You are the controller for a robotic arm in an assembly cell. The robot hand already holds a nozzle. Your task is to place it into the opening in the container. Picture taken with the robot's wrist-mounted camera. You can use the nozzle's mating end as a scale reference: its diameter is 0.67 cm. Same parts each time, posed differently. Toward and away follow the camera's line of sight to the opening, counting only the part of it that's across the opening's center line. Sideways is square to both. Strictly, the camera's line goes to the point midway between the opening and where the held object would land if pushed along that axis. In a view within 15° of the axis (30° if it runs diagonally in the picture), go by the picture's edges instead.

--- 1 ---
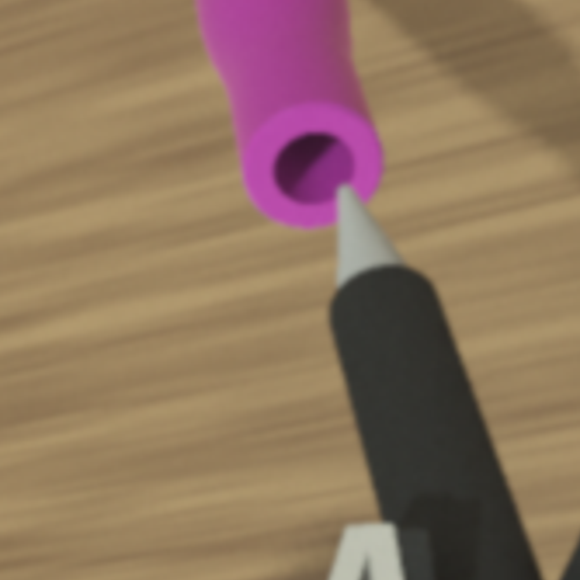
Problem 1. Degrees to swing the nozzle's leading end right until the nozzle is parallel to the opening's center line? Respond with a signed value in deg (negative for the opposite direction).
1
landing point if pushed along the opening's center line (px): [328, 131]

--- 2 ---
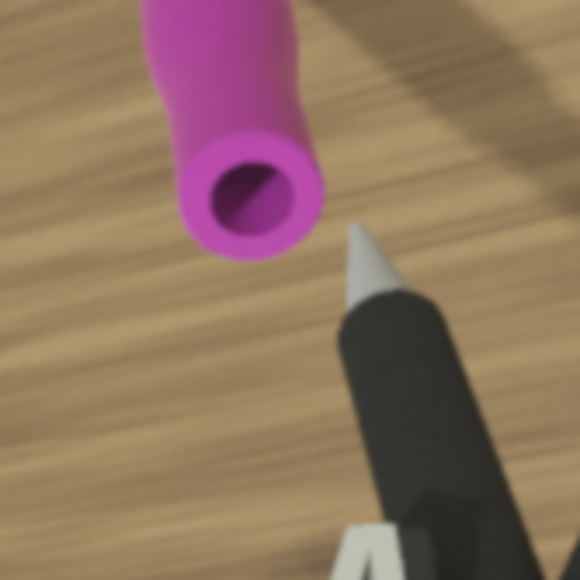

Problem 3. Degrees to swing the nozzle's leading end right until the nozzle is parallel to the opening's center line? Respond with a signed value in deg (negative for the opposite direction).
0
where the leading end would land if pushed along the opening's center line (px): [347, 197]

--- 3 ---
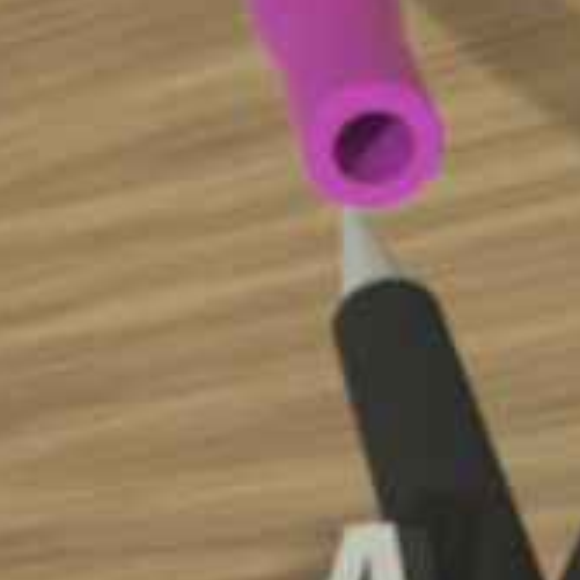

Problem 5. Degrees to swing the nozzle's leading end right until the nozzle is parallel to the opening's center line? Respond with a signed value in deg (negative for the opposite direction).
1
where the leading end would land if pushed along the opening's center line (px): [333, 151]

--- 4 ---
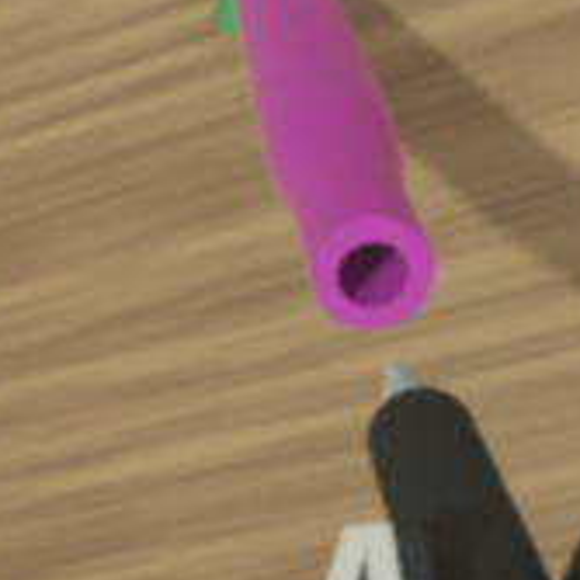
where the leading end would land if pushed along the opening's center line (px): [356, 246]

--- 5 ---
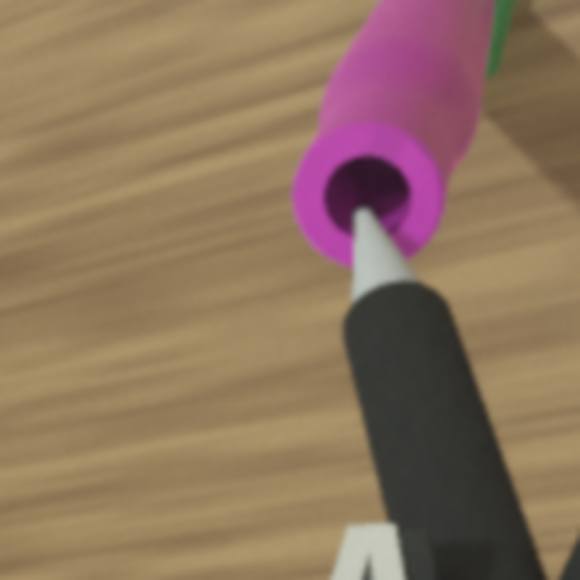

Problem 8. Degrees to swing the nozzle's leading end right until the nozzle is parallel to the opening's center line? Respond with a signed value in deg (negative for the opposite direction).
18
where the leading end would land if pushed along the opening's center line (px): [365, 212]

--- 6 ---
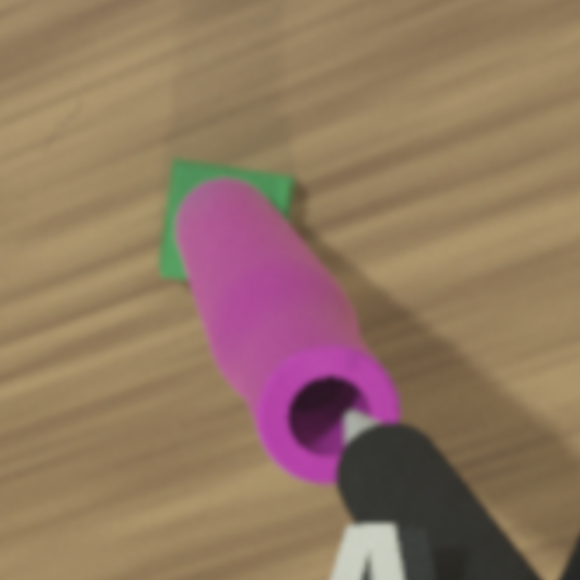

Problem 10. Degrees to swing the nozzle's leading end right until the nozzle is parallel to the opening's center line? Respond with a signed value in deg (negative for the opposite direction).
0
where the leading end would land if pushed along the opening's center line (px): [348, 410]

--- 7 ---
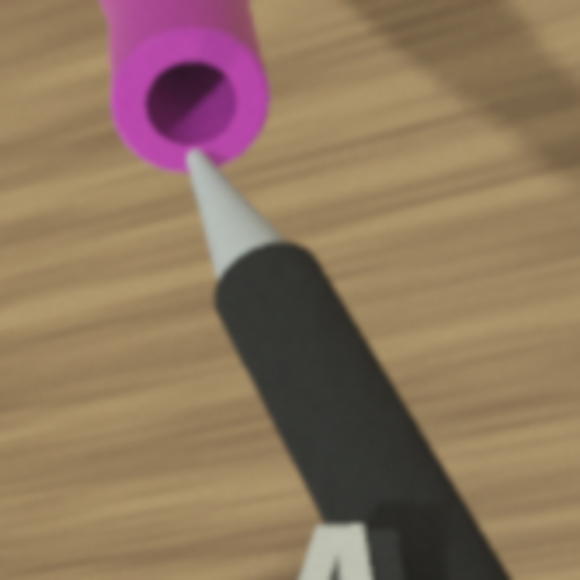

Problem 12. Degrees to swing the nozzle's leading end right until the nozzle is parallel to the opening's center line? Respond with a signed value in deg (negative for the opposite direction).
14
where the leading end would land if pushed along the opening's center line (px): [193, 146]

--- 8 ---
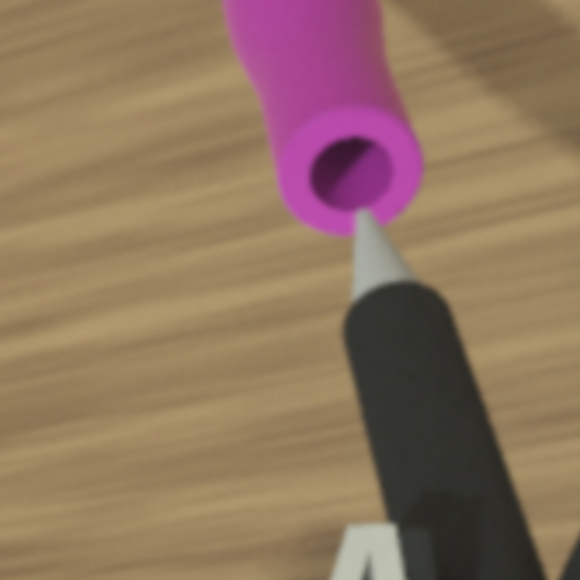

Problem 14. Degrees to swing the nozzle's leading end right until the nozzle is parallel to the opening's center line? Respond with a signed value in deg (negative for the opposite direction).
0
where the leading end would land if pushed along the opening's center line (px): [351, 174]
